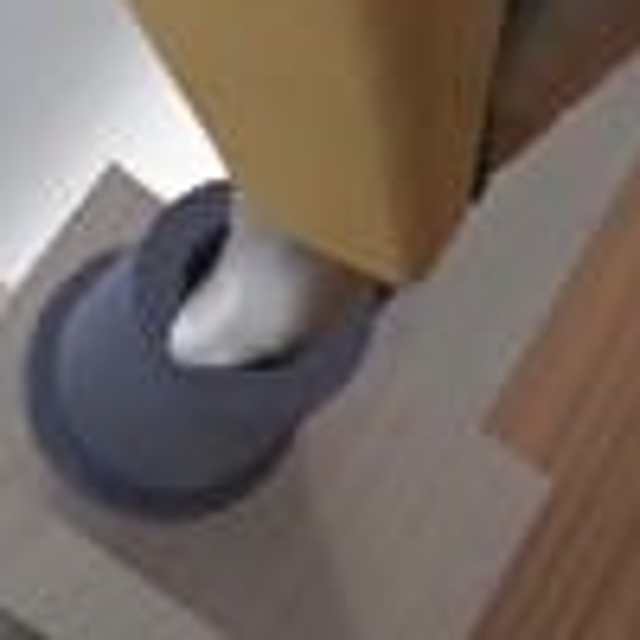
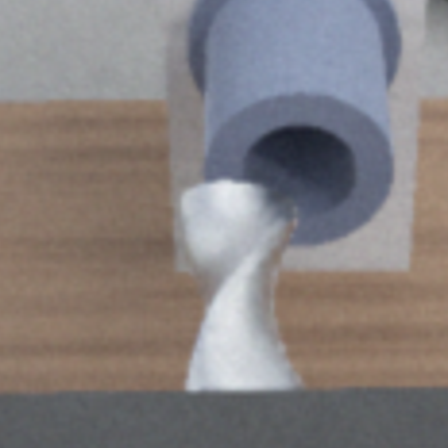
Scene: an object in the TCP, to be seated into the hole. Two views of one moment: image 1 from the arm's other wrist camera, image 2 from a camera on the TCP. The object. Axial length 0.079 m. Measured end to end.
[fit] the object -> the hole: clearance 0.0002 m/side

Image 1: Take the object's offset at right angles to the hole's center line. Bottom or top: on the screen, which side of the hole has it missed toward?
bottom
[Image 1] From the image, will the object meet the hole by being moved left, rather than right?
No
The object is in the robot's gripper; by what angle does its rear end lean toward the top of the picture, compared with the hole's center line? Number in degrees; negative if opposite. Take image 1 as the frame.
2
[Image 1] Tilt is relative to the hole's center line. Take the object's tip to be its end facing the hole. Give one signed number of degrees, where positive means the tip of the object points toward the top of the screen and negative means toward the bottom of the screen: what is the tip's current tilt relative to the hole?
-2
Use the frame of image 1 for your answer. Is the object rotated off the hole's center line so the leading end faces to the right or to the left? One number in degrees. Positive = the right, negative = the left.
-1
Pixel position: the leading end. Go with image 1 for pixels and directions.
(227, 310)
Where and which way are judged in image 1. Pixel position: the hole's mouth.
(256, 294)
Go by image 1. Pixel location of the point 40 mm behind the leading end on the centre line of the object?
(480, 57)
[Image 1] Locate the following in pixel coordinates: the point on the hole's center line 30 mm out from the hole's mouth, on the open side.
(421, 140)
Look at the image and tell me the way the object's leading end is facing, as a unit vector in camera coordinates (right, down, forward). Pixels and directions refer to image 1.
[-0.40, 0.39, 0.83]
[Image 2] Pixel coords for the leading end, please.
(239, 204)
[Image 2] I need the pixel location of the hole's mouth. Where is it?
(299, 173)
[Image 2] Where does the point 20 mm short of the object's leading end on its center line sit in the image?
(249, 354)
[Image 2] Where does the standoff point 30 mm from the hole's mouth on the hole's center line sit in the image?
(308, 396)
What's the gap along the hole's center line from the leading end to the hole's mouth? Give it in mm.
6.9 mm
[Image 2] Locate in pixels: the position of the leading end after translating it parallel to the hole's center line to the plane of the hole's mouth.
(239, 159)
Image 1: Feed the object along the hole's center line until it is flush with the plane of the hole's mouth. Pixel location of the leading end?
(195, 340)
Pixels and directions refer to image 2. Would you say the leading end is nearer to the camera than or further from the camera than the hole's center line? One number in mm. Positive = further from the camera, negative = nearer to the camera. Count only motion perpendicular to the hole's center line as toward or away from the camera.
-1.7
